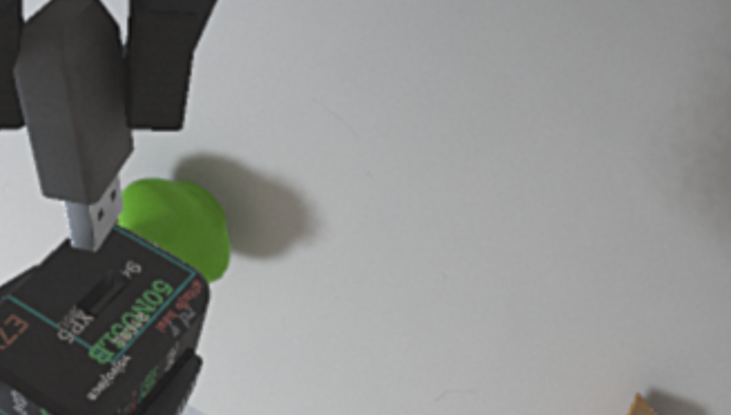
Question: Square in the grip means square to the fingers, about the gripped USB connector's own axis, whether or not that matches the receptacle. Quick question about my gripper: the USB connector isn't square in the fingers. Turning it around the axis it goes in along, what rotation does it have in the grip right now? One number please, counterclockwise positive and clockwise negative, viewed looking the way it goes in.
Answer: -25°

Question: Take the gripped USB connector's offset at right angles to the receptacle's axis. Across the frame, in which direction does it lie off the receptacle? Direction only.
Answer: left

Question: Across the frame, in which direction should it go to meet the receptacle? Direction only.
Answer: right

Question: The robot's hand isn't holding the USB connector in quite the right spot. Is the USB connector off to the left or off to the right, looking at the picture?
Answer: It's off to the left.

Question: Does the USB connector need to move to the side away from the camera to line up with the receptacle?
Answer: No

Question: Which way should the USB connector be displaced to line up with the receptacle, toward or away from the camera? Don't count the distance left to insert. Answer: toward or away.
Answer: toward

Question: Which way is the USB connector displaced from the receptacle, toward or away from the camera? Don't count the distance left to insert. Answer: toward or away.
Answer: away

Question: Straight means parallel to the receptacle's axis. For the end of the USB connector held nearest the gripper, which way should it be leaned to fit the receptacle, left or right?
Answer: right

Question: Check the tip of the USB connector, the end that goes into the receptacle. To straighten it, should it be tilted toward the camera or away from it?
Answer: Away from it

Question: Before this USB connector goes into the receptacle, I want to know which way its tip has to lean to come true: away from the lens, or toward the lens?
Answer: Away from the lens

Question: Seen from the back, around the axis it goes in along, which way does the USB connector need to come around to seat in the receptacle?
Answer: Clockwise

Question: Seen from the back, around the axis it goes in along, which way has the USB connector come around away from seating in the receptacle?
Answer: Counterclockwise

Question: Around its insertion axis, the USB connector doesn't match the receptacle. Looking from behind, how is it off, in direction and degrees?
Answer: Counter-clockwise by 13°
